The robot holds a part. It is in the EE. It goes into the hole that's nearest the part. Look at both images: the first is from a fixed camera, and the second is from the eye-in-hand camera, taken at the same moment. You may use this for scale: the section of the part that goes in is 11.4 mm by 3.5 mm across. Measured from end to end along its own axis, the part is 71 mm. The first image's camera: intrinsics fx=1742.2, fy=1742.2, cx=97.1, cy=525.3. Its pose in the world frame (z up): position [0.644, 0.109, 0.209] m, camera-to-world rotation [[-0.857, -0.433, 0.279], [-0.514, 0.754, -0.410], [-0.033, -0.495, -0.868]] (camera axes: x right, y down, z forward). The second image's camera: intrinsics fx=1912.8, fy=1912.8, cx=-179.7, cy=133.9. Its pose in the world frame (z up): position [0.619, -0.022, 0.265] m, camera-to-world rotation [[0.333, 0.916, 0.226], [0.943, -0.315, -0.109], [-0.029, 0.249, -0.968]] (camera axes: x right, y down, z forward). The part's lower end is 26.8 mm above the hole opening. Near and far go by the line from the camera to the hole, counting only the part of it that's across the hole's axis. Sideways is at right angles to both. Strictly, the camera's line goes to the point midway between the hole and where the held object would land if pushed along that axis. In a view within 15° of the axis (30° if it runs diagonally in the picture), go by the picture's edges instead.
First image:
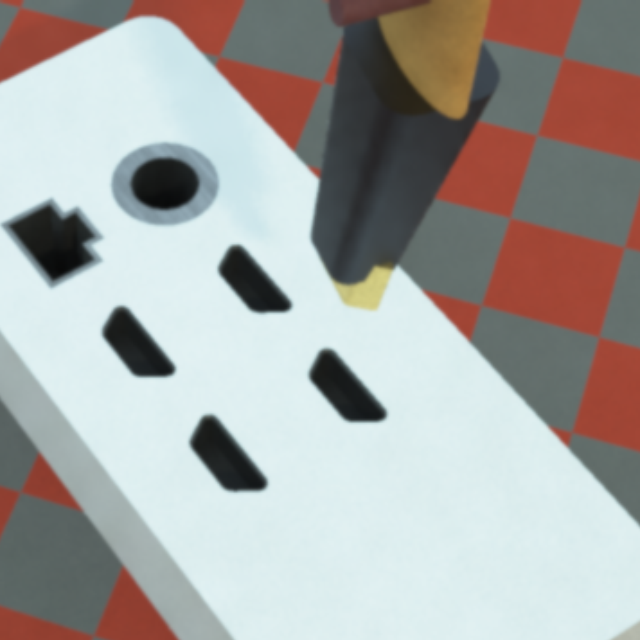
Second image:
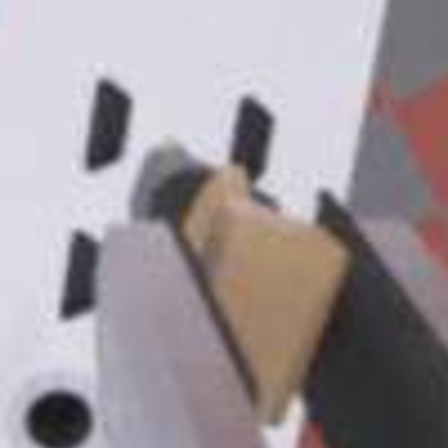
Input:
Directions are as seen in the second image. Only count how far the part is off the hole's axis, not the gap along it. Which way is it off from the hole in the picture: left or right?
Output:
Right

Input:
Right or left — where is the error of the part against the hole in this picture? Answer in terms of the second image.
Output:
Right

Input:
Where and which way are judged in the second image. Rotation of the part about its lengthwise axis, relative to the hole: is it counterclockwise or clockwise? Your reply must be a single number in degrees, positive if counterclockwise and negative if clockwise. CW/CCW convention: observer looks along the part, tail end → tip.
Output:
-11

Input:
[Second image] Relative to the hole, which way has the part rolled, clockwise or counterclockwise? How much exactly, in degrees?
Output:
clockwise, 11 degrees

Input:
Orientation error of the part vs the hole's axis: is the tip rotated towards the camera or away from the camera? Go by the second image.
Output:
away

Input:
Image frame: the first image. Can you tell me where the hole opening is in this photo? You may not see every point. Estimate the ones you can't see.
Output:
(343, 389)

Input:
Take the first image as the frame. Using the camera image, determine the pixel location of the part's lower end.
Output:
(343, 277)

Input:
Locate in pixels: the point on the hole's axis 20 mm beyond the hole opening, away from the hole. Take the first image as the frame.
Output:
(358, 295)

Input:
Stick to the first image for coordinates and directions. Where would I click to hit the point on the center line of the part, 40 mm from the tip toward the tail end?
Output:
(426, 39)

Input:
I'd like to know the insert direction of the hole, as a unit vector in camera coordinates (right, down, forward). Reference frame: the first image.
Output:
[0.03, 0.49, 0.87]

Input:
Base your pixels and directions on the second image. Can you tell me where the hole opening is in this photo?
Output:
(109, 127)

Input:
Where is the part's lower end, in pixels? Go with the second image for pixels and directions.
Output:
(165, 181)

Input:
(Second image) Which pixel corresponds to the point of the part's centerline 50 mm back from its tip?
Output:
(224, 269)

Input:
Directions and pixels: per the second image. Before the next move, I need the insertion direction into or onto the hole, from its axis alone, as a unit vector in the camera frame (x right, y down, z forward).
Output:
[0.03, -0.25, 0.97]

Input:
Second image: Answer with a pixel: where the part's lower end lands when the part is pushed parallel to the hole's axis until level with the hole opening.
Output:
(135, 125)

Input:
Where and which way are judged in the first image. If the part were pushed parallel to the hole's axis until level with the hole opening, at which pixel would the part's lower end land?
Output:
(325, 405)

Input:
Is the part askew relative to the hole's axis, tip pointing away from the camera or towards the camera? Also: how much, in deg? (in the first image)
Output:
away, 2 degrees
